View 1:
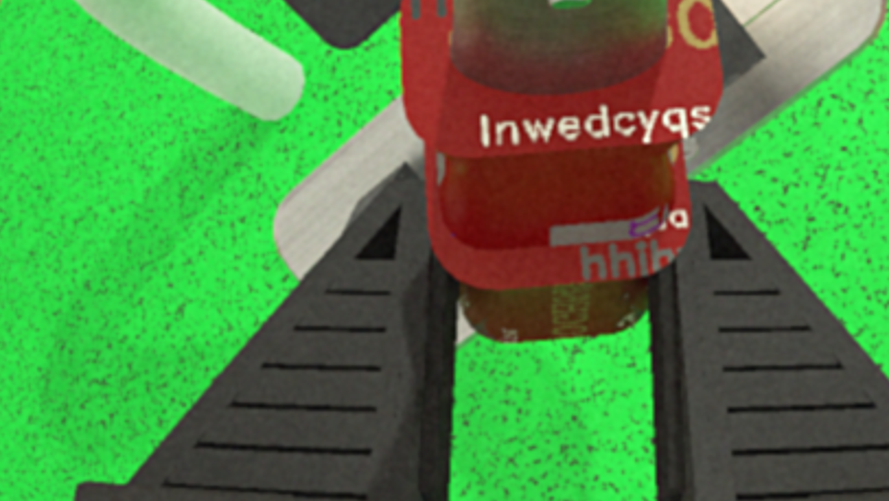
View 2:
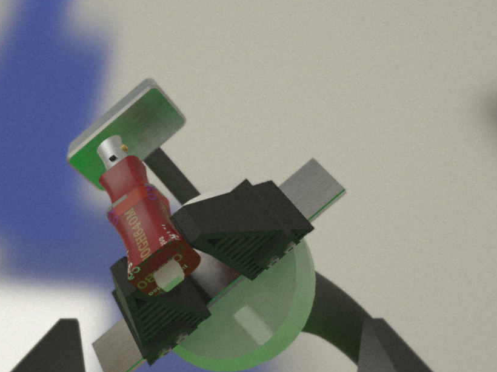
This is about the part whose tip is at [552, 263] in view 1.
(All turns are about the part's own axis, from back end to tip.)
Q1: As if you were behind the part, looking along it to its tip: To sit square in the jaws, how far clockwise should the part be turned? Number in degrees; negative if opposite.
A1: +5
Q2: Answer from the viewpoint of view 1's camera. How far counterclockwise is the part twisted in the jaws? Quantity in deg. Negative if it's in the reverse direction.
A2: +5
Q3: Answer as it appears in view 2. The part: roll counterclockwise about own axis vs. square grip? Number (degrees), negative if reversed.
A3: -5
